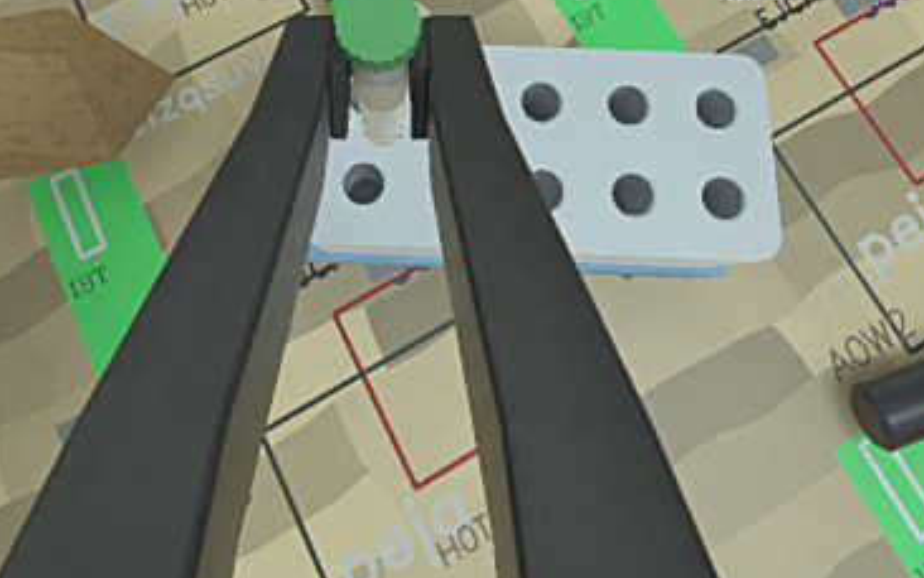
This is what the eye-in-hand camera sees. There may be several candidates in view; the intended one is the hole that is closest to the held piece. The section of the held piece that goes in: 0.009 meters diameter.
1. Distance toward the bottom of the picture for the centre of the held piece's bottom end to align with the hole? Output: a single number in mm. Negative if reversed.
5

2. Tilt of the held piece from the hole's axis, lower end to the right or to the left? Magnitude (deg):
0.1° left
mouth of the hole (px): [363, 183]
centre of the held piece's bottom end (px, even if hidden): [384, 125]
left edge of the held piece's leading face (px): [364, 125]
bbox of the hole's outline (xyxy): [342, 161, 384, 204]
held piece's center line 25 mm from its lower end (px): [382, 101]

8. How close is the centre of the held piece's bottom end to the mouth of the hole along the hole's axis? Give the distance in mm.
Unclear when looking along the axis: probably 47 to 73 mm. A look from the side would settle it.
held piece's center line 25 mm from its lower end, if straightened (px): [382, 101]
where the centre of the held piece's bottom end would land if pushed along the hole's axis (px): [386, 161]
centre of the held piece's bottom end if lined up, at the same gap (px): [354, 152]
